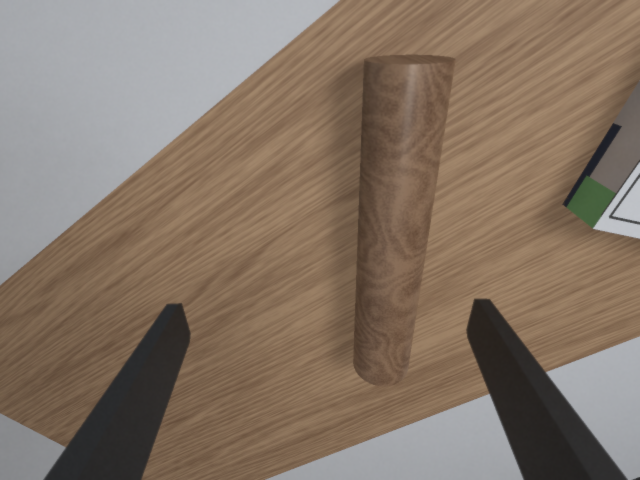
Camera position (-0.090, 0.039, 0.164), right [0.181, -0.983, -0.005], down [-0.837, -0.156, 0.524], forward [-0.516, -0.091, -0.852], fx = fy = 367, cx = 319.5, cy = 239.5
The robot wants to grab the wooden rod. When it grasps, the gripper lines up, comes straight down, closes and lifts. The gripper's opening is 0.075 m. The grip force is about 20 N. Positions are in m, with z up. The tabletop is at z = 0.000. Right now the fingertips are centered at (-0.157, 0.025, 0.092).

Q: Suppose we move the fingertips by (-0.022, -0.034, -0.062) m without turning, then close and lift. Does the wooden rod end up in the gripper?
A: No.

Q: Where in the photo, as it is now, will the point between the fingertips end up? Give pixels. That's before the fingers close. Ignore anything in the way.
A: (391, 267)

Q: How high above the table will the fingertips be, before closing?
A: 0.030 m
